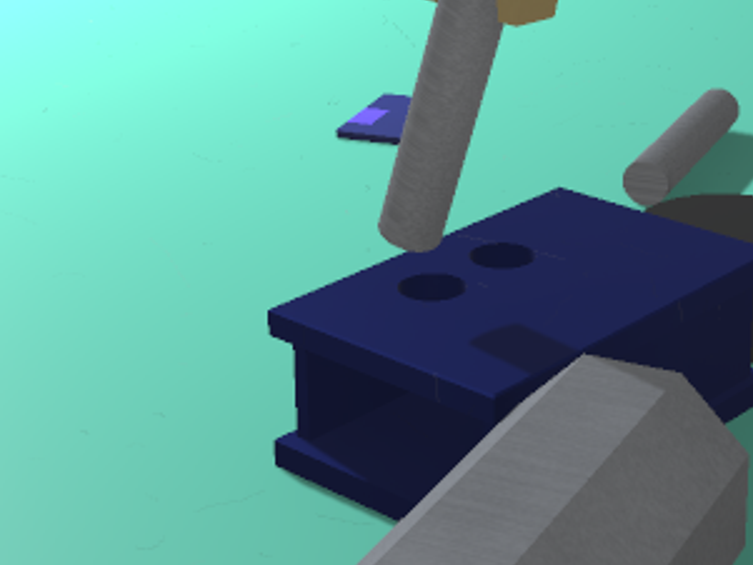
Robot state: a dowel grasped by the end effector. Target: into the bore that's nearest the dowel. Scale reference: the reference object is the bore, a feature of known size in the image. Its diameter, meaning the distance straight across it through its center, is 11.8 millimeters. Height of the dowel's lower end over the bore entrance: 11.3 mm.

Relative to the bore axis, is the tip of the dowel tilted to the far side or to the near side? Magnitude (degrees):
16° to the far side

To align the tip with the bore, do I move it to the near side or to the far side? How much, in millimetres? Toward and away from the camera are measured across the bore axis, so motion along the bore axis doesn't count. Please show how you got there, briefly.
Tip at (409,231), bore at (432,286)
Gap along the axis ≈ 11.3 mm
Pushed straight in, it lands at (411,294)
Its miss has a component of 6.6 px to the near side
Scale that way ≈ 2.38 px/mm
Offset = 6.6 / 2.38 = 2.8 mm
Answer: 2.8 mm to the far side

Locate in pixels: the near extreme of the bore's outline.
(432,301)

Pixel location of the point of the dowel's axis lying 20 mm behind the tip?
(437,134)

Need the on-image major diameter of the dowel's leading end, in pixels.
65

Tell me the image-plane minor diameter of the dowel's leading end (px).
39

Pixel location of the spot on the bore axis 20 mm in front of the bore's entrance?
(430,175)

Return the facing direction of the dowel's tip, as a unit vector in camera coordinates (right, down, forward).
[-0.24, 0.79, 0.56]

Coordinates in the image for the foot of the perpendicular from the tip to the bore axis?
(431,224)
